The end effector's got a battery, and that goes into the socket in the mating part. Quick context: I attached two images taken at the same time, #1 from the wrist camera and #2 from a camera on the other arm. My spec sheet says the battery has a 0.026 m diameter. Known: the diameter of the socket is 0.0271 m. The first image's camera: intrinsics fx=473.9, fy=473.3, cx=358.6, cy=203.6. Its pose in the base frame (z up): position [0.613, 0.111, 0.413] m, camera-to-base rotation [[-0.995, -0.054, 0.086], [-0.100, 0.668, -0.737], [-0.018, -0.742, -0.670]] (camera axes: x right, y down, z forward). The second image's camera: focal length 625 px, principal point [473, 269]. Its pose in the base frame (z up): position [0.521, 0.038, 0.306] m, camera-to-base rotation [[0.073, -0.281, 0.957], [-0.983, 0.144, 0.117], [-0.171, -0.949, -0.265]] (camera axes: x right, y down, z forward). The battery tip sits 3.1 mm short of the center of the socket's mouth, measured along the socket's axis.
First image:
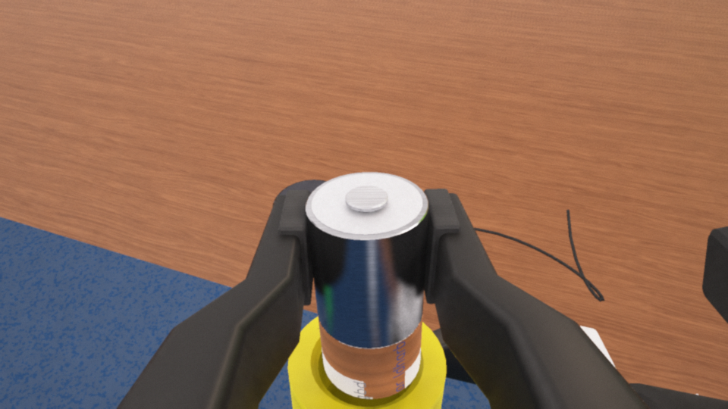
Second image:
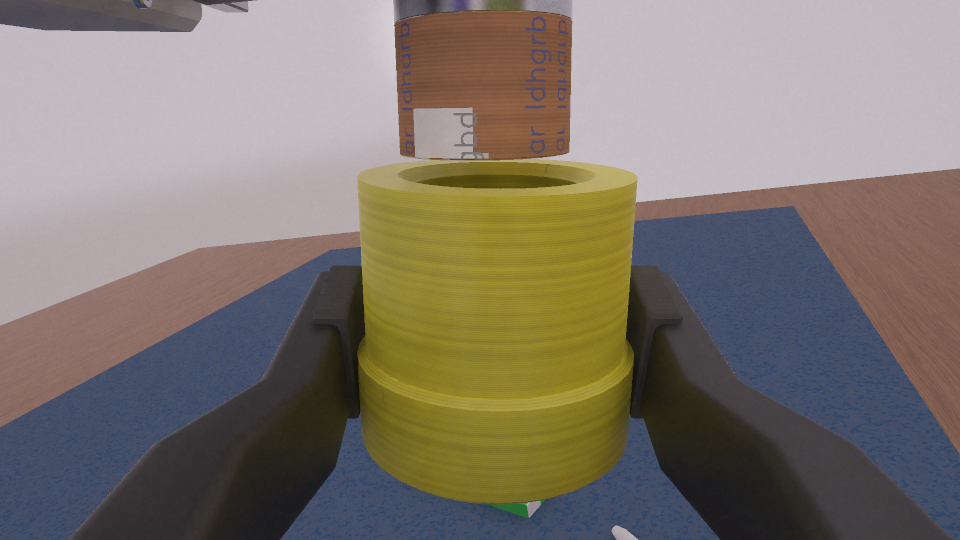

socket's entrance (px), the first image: [366, 358]
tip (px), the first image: [371, 356]
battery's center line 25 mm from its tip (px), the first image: [369, 288]
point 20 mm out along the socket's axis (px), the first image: [367, 305]
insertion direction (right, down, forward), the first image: [0.00, 0.85, 0.53]
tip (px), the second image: [484, 154]
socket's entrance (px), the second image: [496, 173]
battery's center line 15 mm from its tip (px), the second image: [483, 52]
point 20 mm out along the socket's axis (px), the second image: [497, 38]
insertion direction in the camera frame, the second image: [0.00, 0.96, 0.28]
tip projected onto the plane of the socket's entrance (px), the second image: [484, 174]
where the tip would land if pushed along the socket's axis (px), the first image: [371, 364]

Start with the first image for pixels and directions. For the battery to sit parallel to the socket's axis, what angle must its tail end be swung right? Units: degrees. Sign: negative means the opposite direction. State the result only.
2

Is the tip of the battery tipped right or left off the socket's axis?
right

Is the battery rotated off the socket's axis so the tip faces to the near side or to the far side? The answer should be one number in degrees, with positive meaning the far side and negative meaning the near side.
1

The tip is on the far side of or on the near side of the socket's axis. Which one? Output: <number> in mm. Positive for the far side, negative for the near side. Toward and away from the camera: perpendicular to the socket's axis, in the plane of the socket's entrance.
-1.9

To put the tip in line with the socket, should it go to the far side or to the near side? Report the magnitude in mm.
1.9 mm to the far side
